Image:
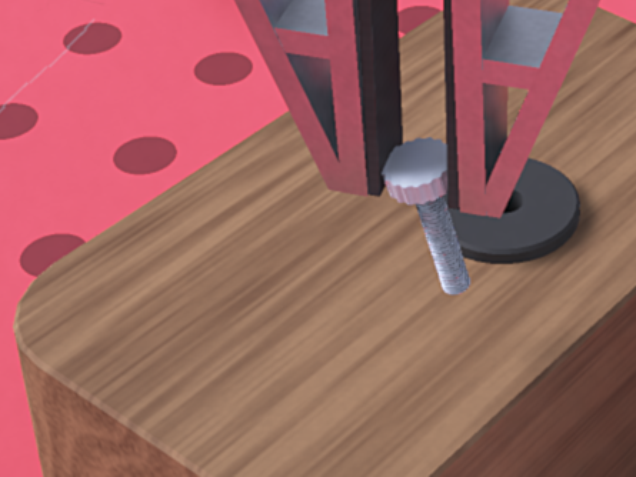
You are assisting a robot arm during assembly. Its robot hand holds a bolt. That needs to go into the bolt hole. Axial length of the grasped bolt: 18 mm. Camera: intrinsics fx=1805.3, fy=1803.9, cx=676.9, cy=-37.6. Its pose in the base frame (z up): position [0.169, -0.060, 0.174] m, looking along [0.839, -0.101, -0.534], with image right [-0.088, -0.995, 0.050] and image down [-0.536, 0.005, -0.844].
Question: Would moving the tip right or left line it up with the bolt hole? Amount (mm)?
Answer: right, 5.2 mm
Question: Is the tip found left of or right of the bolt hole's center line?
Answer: left
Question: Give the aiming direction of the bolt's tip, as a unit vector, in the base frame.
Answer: [0.06, -0.21, -0.98]
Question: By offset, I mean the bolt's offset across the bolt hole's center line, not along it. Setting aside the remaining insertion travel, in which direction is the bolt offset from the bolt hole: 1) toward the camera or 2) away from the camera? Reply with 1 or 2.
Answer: 1
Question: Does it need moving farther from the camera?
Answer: Yes.
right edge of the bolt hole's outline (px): (523, 200)
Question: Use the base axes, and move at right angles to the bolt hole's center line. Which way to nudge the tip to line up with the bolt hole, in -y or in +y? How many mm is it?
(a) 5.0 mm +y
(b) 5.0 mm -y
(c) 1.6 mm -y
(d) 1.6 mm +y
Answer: b
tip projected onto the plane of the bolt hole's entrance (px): (457, 330)
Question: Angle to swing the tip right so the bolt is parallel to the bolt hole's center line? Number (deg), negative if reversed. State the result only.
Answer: -12
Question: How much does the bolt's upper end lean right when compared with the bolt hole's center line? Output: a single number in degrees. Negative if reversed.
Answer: -12
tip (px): (457, 285)
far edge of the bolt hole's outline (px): (503, 188)
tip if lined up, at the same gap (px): (504, 156)
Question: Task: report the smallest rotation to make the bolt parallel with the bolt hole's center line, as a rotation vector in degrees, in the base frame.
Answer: [12, 3, 0]
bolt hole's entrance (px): (504, 200)
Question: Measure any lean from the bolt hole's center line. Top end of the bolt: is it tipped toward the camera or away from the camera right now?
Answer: toward
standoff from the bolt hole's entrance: 6.5 mm
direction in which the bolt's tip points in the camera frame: [0.15, 0.79, 0.59]
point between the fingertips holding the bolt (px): (425, 180)
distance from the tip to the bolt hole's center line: 21.9 mm
